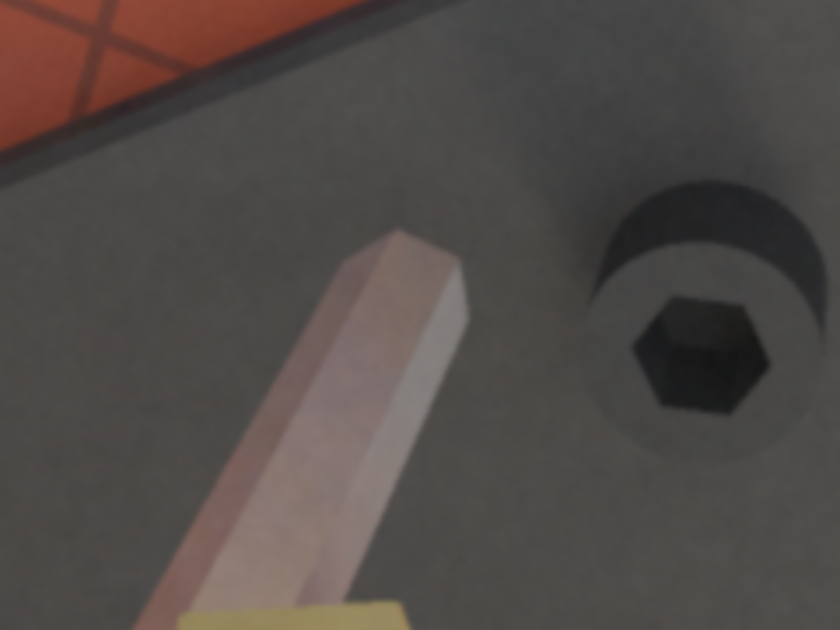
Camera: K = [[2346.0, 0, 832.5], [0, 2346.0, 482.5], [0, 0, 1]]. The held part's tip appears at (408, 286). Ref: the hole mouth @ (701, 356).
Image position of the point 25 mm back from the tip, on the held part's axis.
(269, 560)
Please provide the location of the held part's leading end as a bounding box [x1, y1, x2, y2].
[347, 229, 469, 342]
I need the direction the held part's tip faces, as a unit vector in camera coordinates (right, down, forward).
[0.07, -0.51, 0.86]
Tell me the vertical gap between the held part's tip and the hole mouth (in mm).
3 mm
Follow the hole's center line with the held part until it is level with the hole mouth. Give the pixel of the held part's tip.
(420, 261)
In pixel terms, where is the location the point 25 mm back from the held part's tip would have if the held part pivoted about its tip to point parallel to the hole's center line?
(290, 531)
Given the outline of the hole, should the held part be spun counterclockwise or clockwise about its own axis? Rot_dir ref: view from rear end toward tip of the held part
Counterclockwise
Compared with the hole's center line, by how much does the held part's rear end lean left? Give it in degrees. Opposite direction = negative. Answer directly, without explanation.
1.1
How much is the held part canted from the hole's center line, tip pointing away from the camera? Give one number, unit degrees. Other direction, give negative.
-3.8
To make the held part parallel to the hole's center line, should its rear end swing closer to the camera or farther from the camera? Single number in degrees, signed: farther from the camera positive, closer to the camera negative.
-3.8
